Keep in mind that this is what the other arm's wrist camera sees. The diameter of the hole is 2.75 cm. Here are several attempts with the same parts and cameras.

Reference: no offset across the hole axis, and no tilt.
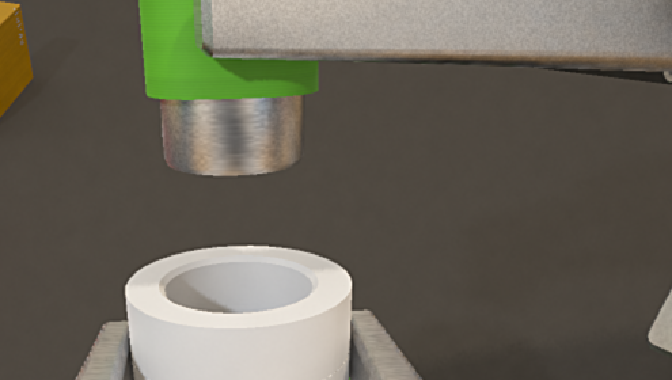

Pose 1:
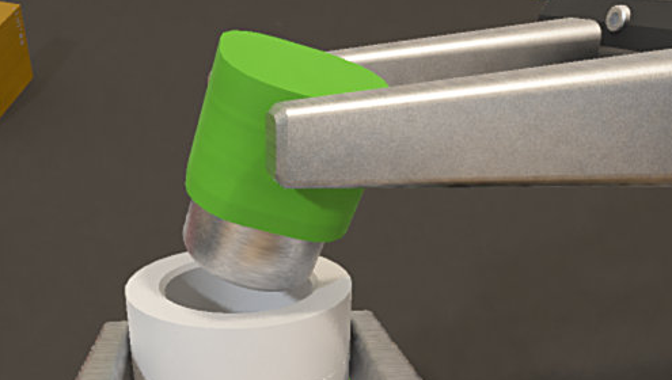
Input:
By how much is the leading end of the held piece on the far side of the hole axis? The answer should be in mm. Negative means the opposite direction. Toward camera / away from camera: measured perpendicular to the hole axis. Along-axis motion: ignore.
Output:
-2.8
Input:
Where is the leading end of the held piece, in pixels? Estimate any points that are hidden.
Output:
(247, 253)
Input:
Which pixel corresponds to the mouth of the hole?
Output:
(238, 281)
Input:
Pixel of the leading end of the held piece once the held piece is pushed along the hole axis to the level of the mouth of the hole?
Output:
(248, 286)
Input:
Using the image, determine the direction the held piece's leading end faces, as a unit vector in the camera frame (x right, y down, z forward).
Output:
[-0.28, 0.78, 0.56]

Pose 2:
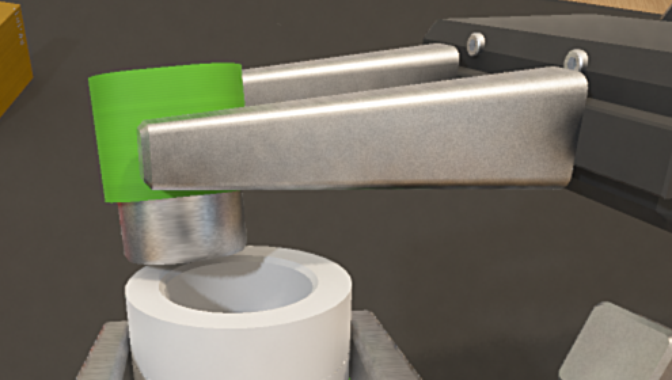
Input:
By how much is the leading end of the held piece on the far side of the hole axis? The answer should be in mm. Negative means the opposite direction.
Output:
10.9
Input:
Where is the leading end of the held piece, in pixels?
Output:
(186, 253)
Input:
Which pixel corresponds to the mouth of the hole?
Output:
(238, 281)
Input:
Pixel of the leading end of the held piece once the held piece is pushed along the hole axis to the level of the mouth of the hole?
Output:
(187, 264)
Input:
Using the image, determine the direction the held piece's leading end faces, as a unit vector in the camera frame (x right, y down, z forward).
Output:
[0.09, 0.97, 0.24]

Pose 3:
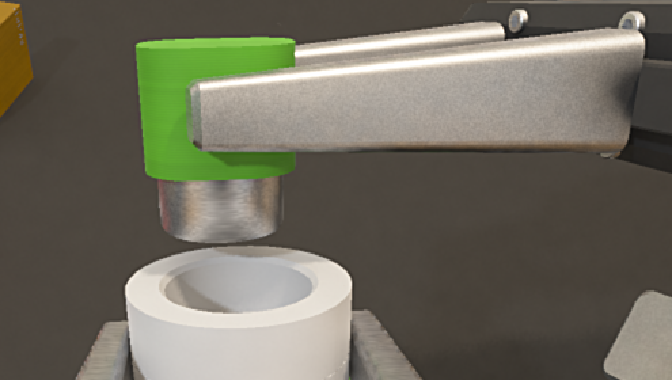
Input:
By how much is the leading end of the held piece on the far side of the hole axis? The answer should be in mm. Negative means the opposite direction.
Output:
12.8
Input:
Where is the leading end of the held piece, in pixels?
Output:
(222, 224)
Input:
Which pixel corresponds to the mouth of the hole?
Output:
(238, 281)
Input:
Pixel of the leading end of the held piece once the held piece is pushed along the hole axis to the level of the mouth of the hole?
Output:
(224, 258)
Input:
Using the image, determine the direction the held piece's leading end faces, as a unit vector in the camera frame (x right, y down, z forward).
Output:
[0.02, 0.91, 0.40]

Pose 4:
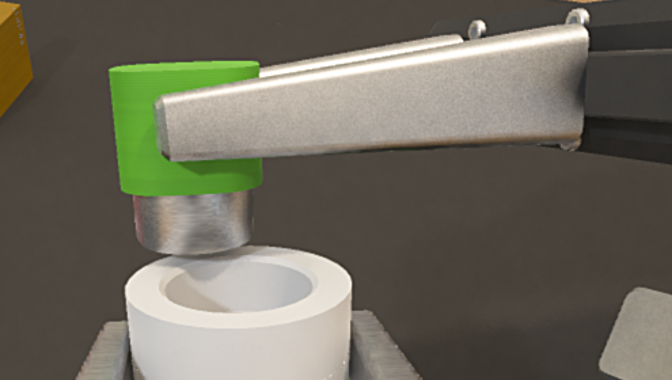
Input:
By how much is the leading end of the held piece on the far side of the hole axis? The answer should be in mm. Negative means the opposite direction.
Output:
18.8
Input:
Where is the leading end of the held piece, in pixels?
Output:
(195, 237)
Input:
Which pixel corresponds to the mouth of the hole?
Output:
(238, 281)
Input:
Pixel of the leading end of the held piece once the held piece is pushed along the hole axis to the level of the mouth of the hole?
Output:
(196, 250)
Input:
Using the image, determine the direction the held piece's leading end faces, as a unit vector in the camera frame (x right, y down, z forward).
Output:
[0.03, 0.93, 0.38]

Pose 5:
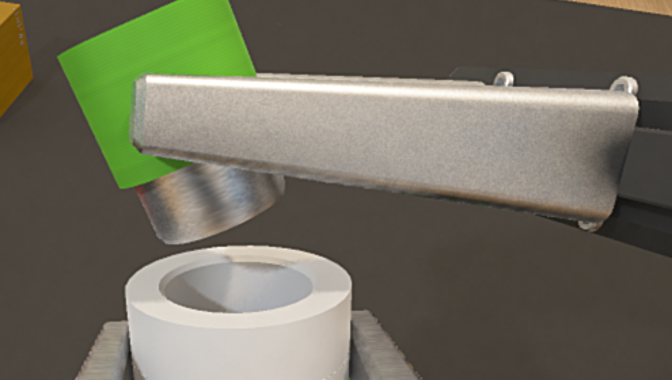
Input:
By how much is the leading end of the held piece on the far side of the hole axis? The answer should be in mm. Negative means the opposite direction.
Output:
-2.0
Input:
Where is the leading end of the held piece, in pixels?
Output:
(223, 214)
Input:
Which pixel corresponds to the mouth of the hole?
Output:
(238, 281)
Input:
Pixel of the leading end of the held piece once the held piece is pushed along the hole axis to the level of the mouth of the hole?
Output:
(226, 285)
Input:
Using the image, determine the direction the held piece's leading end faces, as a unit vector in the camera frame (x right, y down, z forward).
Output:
[0.37, 0.86, 0.34]

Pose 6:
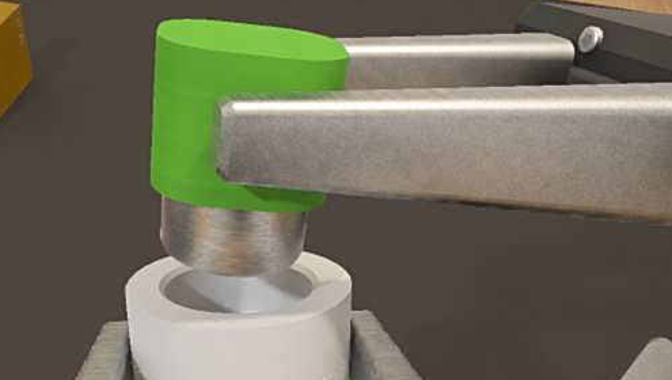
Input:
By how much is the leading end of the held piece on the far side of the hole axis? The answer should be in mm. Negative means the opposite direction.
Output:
-7.6
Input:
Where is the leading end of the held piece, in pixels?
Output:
(231, 246)
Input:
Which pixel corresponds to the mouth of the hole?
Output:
(238, 281)
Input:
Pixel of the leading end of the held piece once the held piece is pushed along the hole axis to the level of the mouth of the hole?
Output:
(232, 297)
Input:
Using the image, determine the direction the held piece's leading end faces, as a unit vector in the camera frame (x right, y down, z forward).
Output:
[-0.11, 0.86, 0.50]
